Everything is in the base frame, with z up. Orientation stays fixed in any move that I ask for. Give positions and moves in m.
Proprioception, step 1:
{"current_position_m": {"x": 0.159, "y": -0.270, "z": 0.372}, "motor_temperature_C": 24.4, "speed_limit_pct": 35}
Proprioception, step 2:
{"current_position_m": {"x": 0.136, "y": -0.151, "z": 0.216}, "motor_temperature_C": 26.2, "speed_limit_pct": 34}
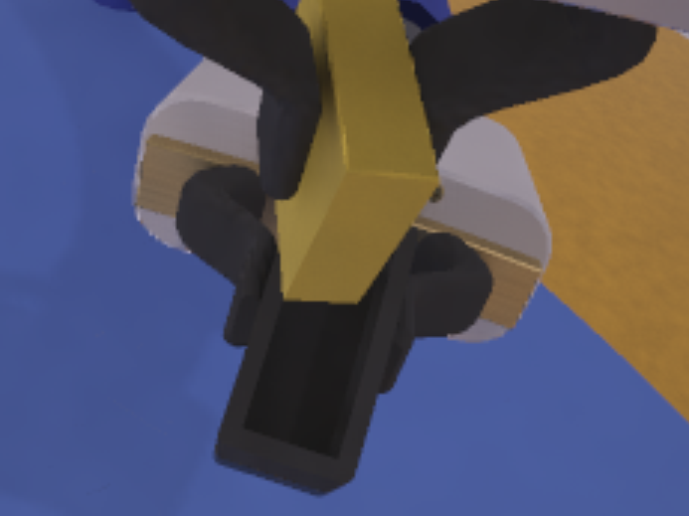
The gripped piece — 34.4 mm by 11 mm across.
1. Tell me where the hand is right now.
{"x": 0.136, "y": -0.151, "z": 0.216}
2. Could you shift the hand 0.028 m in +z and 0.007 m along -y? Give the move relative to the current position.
{"x": 0.000, "y": -0.007, "z": 0.028}
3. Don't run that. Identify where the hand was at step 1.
{"x": 0.159, "y": -0.270, "z": 0.372}
